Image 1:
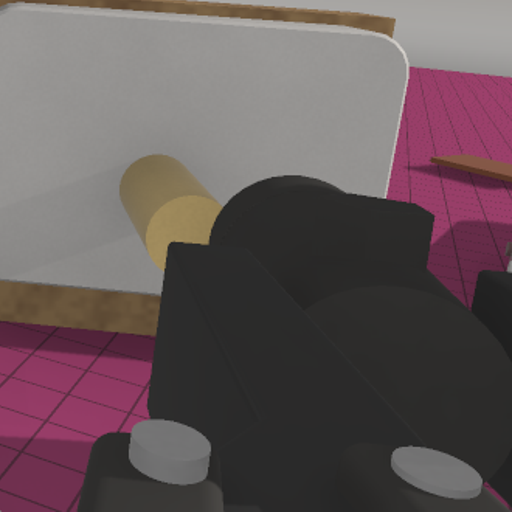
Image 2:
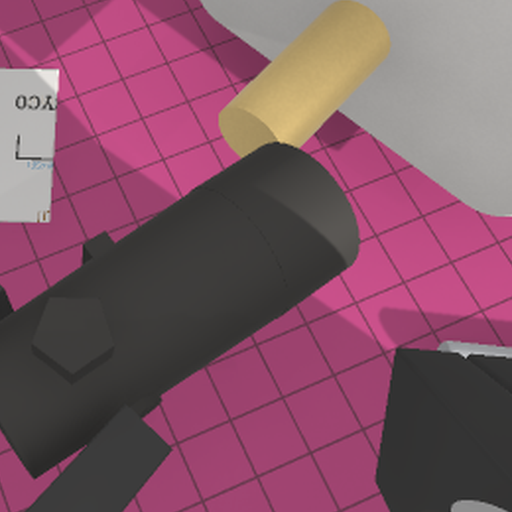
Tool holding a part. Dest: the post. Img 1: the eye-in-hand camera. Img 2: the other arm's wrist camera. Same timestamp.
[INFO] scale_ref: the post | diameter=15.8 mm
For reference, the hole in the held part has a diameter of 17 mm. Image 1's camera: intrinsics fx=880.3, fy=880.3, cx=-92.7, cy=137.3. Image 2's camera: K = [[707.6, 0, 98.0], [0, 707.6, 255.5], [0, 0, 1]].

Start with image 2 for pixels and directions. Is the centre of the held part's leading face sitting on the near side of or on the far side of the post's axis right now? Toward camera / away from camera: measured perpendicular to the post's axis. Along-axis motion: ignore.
Near side

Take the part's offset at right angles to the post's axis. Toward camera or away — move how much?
2.8 mm away from the camera.
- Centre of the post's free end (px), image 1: (190, 237)
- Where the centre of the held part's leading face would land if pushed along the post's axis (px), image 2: (317, 191)

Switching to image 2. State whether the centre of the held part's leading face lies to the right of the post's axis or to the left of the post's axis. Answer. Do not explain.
Right
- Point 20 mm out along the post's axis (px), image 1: (218, 277)
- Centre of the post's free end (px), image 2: (250, 139)
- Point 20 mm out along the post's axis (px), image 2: (181, 209)
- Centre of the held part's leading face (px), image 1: (290, 252)
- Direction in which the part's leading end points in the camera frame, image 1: [0.27, -0.10, 0.96]
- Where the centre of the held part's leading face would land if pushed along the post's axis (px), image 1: (282, 244)
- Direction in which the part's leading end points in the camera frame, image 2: [0.81, -0.52, 0.27]
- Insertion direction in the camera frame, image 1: [0.09, -0.20, 0.98]
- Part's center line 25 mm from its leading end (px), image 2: (197, 278)

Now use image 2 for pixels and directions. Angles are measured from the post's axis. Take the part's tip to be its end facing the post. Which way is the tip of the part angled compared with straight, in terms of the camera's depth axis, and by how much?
Away from the camera, 3°
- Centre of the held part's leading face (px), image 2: (302, 207)
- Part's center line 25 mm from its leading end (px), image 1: (315, 291)
